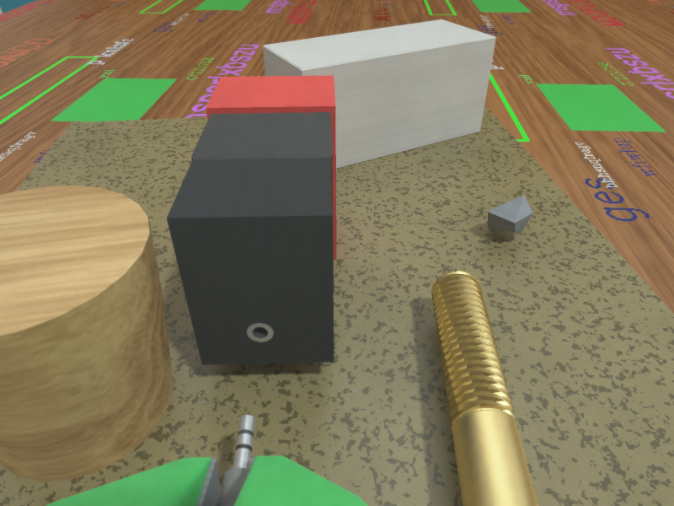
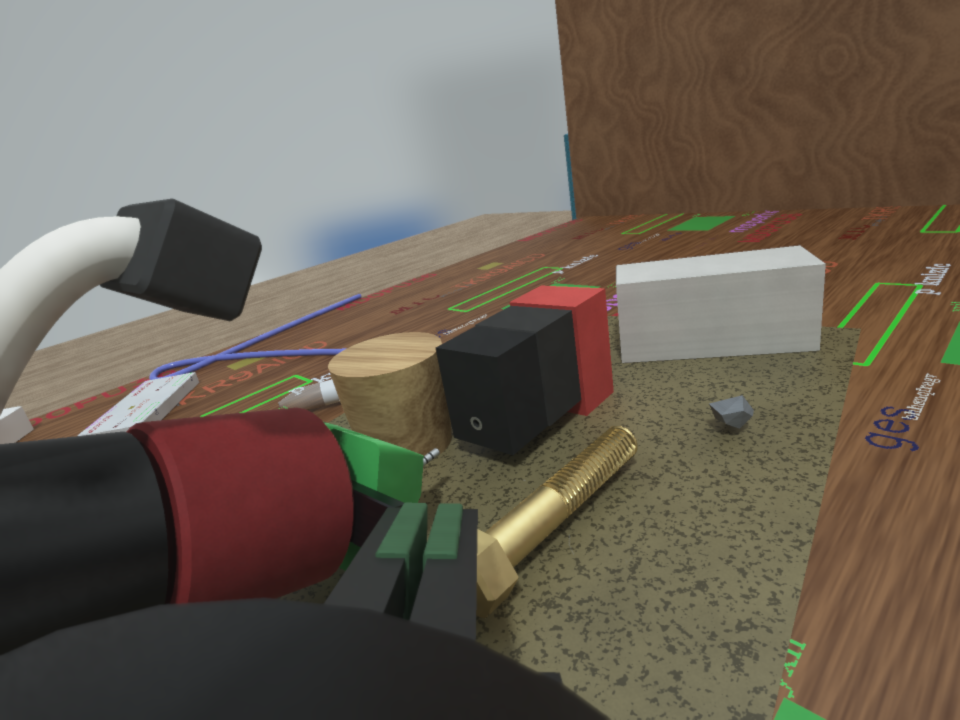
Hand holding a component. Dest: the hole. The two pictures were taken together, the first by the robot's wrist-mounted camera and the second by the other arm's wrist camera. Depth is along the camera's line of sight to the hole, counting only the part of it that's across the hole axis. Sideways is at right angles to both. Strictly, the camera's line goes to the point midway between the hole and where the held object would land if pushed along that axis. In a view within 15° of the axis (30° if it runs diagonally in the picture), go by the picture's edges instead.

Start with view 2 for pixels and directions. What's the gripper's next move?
It's lined up and straight, so guide it straight in.
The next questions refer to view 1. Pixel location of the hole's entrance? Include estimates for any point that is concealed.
(260, 332)
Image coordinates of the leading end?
(248, 417)
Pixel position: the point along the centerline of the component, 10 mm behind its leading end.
(242, 458)
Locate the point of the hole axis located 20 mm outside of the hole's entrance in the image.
(252, 393)
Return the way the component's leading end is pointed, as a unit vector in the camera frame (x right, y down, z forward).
[-0.02, -0.60, 0.80]
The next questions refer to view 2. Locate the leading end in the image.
(437, 451)
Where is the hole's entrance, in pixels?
(476, 423)
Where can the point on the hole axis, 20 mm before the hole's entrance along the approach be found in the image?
(447, 443)
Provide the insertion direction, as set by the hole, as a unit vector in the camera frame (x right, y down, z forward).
[0.63, -0.38, 0.67]
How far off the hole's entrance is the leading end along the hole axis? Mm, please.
27 mm
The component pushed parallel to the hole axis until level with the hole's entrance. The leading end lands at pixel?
(476, 423)
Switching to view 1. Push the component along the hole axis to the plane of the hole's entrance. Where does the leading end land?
(259, 332)
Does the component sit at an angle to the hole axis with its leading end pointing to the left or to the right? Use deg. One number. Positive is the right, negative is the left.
0
